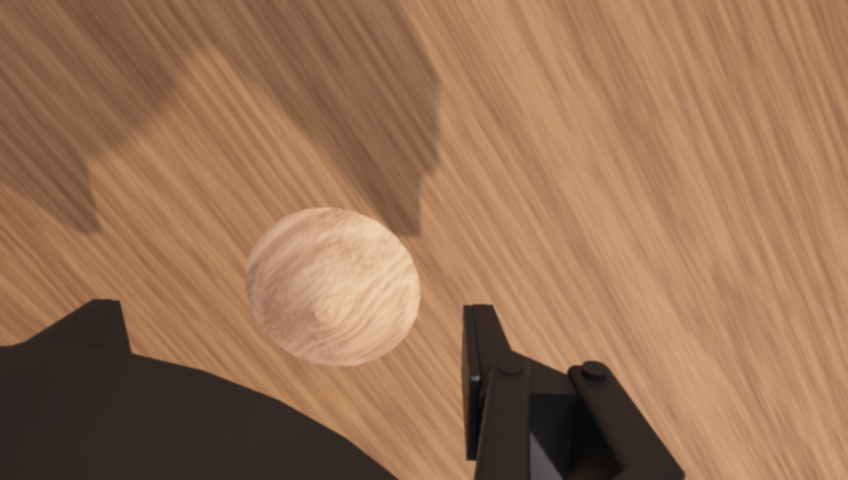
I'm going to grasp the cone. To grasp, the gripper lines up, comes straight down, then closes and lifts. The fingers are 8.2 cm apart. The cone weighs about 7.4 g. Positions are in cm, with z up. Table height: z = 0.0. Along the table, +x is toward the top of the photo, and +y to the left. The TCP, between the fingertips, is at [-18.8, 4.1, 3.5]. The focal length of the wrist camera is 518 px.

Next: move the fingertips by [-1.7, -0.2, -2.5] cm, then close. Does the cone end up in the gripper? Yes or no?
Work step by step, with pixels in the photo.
Open fingertips: [194, 340] and [464, 345]
Their height above the table: 0.9 cm
Way in: clear.
The fingers overlap it by 0.5 cm from their tips.
They meet a corner or a slope.
That's too steep for friction to hold.
Answer: No

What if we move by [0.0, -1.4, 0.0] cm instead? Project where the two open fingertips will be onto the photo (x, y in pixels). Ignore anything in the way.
[184, 335] and [519, 341]

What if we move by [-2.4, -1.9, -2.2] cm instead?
[247, 367] and [520, 372]

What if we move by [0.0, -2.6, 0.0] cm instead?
[234, 336] and [571, 342]
